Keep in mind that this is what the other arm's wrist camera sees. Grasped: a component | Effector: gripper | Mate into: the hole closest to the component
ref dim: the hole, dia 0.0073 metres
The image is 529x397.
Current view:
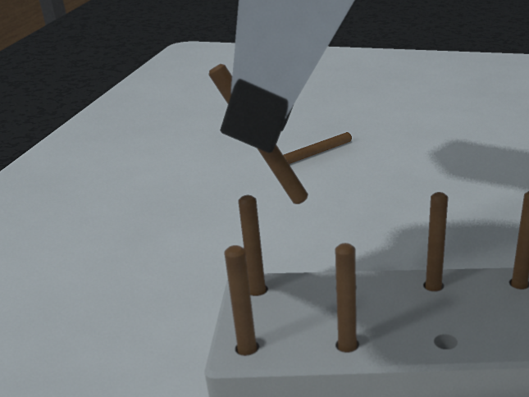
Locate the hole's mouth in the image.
x=346, y=287
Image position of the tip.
x=302, y=200
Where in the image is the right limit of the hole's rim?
x=356, y=287
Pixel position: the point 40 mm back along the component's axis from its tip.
x=229, y=89
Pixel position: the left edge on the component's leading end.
x=297, y=203
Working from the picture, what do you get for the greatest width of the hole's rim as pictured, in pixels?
21 px
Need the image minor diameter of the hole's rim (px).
12 px
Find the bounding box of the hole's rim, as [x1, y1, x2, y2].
[335, 281, 356, 293]
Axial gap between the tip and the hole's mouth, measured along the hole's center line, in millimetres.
32.4 mm
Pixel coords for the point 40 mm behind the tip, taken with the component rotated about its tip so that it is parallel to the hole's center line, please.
x=294, y=76
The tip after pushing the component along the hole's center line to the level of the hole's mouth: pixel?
x=307, y=284
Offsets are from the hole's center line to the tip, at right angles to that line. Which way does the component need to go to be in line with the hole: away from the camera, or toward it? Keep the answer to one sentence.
It needs to go toward the camera.
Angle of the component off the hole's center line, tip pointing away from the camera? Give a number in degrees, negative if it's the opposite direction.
-9.4
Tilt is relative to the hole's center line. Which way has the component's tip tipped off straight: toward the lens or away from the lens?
Toward the lens, by 9.4°.
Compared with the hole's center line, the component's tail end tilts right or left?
Left
